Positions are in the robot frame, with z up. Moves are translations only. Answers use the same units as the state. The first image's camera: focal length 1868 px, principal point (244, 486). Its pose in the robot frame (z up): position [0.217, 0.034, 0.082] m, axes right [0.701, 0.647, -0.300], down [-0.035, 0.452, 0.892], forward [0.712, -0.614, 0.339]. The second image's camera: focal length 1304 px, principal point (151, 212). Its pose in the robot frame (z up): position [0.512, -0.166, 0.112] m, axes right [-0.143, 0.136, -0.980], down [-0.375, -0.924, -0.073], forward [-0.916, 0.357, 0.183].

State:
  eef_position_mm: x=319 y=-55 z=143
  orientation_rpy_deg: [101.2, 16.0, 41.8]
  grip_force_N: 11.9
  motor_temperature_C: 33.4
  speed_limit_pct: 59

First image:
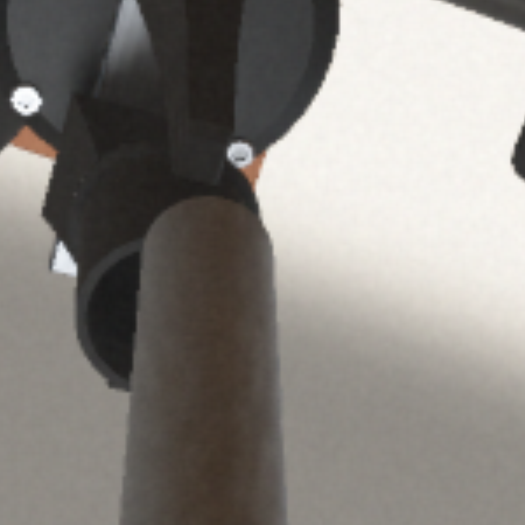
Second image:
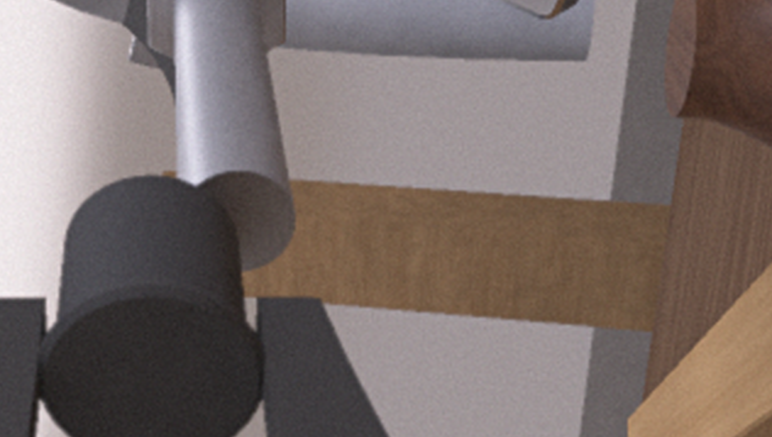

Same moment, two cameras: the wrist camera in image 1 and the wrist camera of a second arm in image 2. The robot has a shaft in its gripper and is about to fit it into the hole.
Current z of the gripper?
143 mm

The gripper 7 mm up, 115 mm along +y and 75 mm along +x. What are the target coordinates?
x=394 y=60 z=150

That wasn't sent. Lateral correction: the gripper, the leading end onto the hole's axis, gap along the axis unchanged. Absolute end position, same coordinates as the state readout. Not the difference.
x=319 y=-57 z=153
